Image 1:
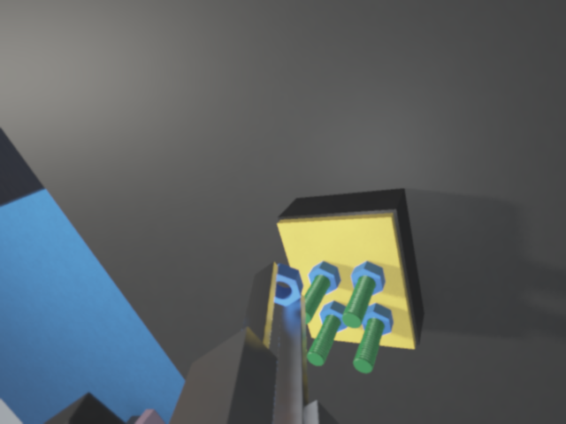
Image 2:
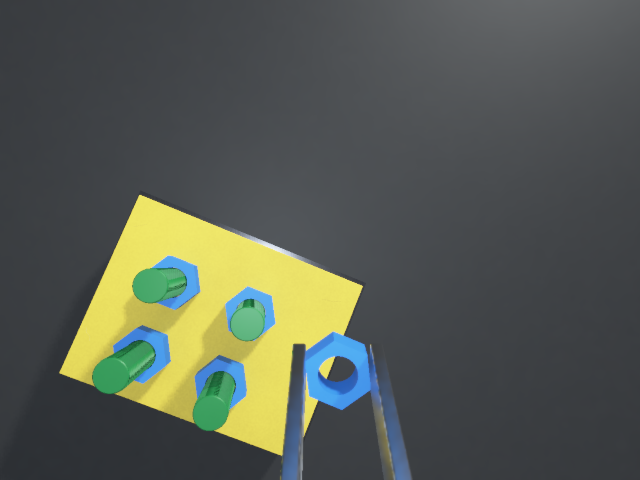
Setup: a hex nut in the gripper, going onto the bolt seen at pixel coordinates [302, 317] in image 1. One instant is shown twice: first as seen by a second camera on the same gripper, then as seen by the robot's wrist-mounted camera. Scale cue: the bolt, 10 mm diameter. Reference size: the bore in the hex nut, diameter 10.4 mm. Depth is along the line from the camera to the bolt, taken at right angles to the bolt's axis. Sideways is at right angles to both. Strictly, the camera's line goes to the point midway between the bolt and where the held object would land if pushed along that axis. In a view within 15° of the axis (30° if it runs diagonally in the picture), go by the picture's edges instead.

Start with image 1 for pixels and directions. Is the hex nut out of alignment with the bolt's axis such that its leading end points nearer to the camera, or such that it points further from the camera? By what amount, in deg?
6 degrees further
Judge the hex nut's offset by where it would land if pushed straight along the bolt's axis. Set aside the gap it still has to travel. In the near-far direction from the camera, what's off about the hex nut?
It's too near the camera.
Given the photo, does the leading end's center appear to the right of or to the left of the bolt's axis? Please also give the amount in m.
0.017 m left
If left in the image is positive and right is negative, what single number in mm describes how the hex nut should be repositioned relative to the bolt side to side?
-17 mm
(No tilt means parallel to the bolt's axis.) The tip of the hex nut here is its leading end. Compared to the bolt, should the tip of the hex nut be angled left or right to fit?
Right.
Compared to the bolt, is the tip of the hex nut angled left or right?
Left.
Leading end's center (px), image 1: [285, 278]
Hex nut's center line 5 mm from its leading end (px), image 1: [282, 285]
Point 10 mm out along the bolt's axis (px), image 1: [294, 330]
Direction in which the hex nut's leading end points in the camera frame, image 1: [0.21, -0.45, 0.87]
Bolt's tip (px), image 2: [247, 324]
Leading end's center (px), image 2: [336, 363]
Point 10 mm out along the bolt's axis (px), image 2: [245, 328]
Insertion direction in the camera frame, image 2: [-0.11, 0.06, 0.99]
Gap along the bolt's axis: 0.005 m
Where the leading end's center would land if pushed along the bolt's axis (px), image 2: [334, 360]
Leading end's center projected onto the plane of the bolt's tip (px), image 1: [289, 273]
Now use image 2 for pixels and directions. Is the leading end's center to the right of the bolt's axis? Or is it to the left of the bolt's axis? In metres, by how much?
0.025 m right
